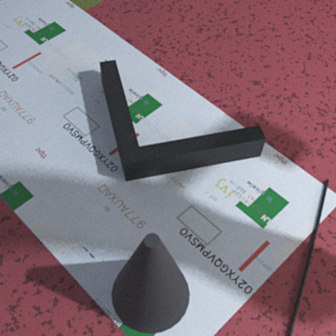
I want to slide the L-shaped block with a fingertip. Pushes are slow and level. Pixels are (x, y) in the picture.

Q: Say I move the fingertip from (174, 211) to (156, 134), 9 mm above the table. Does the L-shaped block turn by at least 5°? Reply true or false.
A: false
